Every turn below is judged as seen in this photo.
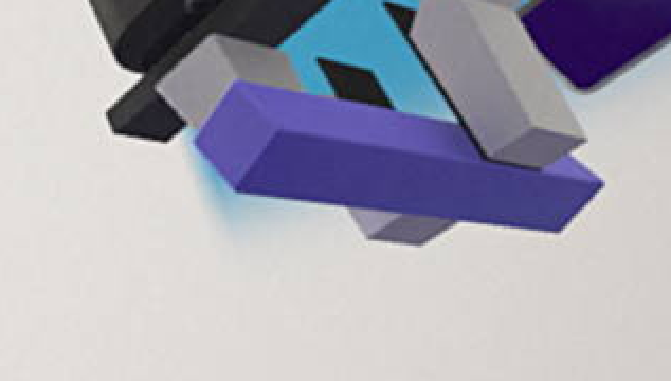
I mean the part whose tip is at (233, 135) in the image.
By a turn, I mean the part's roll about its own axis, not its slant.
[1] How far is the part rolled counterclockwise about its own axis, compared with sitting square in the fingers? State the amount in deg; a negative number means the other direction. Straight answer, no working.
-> 15

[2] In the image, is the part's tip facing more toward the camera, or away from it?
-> toward

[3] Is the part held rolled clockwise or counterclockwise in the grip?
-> counterclockwise
